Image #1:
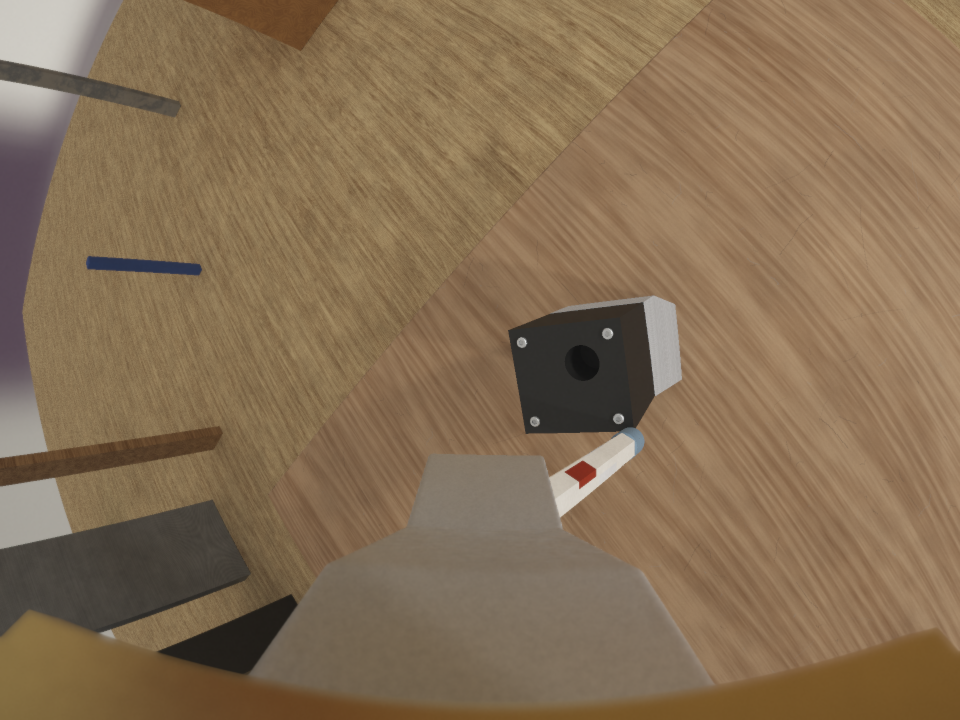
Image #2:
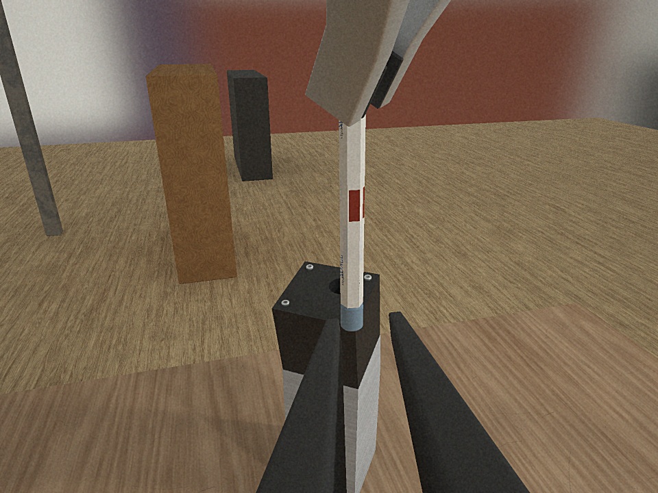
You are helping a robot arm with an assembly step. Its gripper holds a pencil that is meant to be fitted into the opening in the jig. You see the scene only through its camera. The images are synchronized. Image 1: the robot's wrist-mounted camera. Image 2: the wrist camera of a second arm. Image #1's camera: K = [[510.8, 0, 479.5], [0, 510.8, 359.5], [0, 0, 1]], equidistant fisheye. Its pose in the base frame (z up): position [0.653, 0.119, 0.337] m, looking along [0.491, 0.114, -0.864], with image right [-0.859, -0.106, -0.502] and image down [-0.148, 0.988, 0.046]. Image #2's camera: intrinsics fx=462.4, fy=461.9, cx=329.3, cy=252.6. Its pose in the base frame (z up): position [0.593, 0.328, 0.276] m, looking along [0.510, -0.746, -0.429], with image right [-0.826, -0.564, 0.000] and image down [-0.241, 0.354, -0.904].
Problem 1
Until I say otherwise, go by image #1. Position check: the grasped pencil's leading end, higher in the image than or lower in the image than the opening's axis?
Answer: Lower
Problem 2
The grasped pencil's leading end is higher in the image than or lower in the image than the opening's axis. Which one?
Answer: Lower
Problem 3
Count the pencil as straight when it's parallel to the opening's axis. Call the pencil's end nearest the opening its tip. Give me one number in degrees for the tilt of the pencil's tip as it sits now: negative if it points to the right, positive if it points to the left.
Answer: -3°
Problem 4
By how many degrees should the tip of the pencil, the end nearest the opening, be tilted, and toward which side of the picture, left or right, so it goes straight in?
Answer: 3° to the left
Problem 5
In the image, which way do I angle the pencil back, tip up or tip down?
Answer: Tip up
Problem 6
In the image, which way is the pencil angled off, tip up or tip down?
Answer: Tip down
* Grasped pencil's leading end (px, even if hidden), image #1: (631, 440)
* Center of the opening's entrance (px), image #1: (581, 363)
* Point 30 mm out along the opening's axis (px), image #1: (554, 383)
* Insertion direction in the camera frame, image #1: [0.48, -0.22, 0.85]
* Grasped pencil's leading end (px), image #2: (351, 326)
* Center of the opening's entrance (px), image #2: (341, 285)
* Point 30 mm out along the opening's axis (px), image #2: (338, 240)
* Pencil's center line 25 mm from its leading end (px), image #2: (351, 281)
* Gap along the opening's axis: 2.7 mm
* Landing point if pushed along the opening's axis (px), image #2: (351, 330)
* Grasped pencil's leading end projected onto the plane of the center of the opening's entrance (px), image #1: (632, 438)
